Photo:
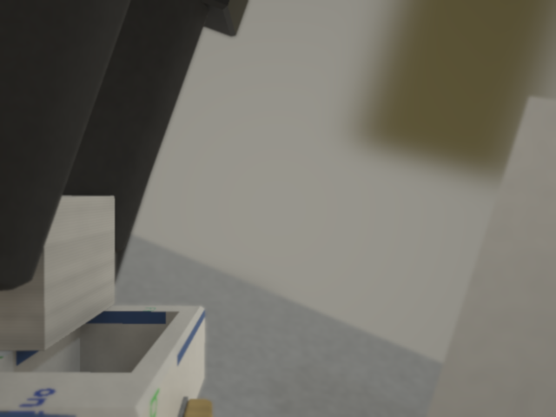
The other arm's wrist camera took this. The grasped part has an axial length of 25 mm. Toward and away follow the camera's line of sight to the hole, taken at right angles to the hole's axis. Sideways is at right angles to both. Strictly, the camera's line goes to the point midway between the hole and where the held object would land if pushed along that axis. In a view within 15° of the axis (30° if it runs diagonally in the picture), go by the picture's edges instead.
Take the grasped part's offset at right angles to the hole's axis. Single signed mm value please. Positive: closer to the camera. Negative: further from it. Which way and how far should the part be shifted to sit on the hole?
12.7
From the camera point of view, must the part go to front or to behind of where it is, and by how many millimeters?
To front, 12.7 mm
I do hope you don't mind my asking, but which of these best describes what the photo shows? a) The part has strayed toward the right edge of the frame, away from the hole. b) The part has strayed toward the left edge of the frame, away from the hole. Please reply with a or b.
b
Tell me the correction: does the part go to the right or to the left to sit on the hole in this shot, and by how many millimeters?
To the right, 10.8 millimeters
